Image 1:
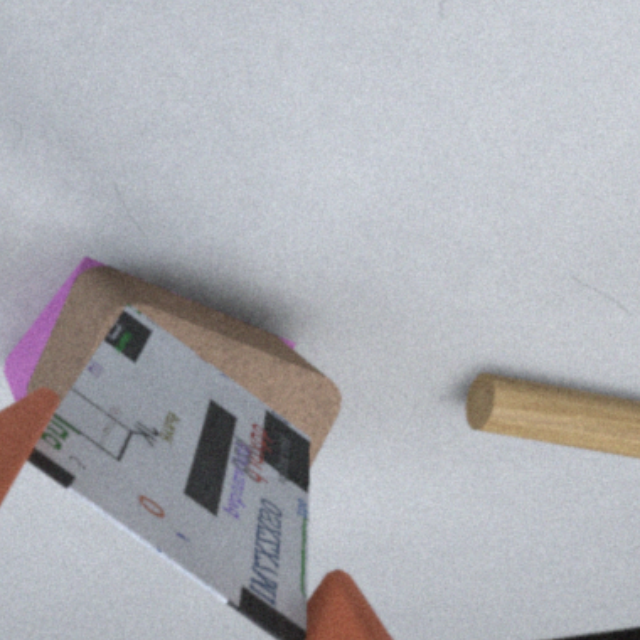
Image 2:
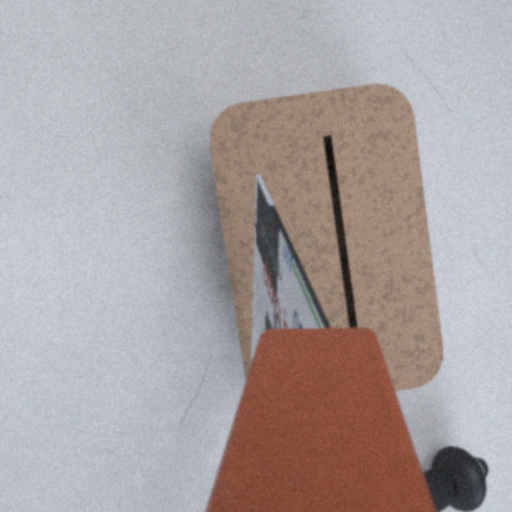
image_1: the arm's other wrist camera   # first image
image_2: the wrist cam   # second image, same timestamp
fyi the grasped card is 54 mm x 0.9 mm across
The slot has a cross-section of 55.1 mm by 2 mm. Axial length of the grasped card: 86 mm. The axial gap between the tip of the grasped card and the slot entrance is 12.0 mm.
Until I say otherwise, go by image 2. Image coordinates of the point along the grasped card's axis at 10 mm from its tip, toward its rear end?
(260, 319)
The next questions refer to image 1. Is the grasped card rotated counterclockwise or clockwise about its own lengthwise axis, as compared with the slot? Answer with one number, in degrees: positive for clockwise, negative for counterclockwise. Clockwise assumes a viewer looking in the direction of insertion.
10
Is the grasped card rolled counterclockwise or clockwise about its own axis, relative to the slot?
clockwise
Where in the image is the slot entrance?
(187, 433)
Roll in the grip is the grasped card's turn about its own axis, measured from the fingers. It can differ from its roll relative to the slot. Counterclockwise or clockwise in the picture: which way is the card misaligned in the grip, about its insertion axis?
clockwise
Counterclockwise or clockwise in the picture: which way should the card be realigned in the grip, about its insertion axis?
counterclockwise
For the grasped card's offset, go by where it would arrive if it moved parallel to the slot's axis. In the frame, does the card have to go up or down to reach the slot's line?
It has to go down in the frame.
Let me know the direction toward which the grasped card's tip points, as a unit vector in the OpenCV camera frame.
[0.15, -0.32, 0.93]
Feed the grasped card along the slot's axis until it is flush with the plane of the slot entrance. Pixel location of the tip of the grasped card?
(203, 355)
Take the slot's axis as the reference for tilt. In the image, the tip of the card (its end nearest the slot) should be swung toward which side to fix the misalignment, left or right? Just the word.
left
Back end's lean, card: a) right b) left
b
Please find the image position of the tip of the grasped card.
(219, 371)
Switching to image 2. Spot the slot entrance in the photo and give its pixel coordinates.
(343, 256)
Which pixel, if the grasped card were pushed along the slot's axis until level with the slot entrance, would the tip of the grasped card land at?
(260, 292)
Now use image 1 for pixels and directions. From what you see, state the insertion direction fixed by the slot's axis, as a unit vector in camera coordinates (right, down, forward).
[-0.27, -0.32, 0.91]
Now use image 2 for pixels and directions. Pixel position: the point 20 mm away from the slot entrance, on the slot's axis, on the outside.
(345, 260)
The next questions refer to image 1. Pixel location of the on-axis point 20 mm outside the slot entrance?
(212, 466)
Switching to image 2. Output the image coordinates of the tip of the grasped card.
(254, 297)
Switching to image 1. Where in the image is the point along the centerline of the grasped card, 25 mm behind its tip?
(207, 411)
